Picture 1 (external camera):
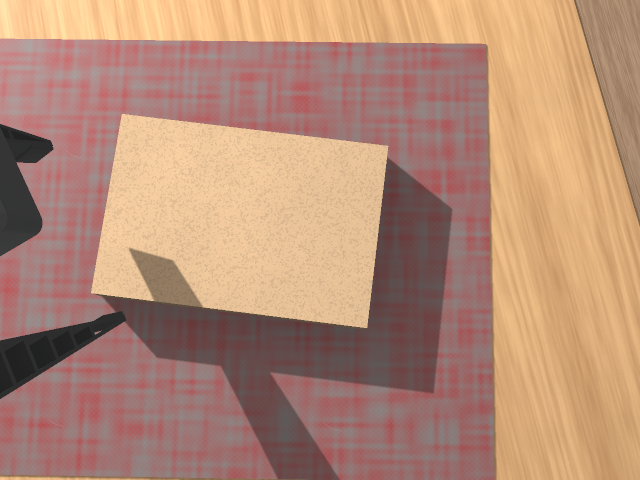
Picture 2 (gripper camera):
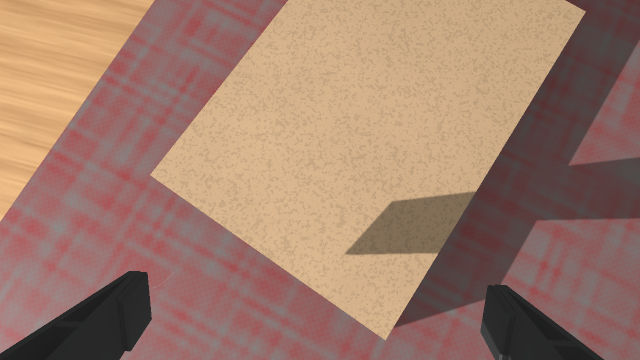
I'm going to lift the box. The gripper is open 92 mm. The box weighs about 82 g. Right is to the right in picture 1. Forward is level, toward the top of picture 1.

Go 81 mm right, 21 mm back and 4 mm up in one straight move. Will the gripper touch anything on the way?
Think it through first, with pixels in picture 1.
Path of the gripper's tip: [78, 235] to [234, 274]
Height above the table: 53 mm to 57 mm
Nothing is in the way.
Answer: No
